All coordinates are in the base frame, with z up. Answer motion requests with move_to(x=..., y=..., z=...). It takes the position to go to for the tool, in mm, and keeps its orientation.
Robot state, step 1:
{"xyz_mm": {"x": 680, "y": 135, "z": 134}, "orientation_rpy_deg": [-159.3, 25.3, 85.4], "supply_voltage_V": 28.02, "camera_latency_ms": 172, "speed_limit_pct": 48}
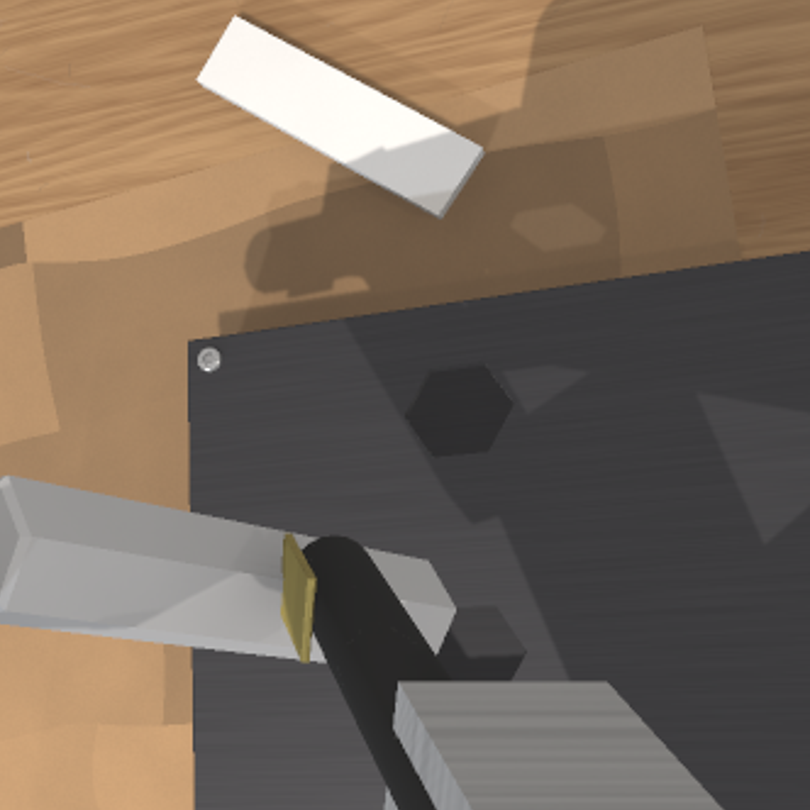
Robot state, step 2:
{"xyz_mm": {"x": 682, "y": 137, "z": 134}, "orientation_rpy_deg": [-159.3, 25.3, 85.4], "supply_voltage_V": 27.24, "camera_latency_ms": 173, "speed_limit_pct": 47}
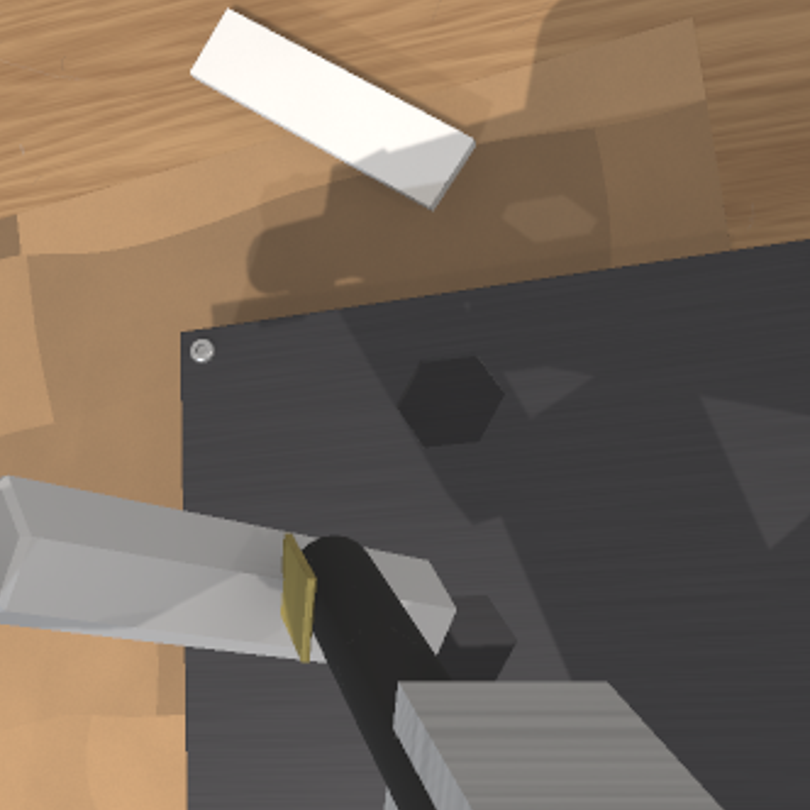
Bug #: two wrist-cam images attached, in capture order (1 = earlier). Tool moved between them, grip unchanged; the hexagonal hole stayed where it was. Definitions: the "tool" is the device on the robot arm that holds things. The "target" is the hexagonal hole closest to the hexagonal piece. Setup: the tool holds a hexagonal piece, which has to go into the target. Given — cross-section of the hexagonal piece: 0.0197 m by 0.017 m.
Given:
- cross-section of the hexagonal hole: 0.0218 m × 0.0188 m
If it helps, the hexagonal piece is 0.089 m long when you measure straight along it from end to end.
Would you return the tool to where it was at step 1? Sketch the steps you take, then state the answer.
Now at {"x": 682, "y": 137, "z": 134}
Move by {"x": -2, "y": -2, "z": 0}
x: 682 - 2 = 680
y: 137 - 2 = 135
z: 134 + 0 = 134
=> move_to(x=680, y=135, z=134)

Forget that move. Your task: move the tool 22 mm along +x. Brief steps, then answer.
Now at {"x": 682, "y": 137, "z": 134}
Move by {"x": 22, "y": 0, "z": 0}
x: 682 + 22 = 704
y: 137 + 0 = 137
z: 134 + 0 = 134
=> move_to(x=704, y=137, z=134)
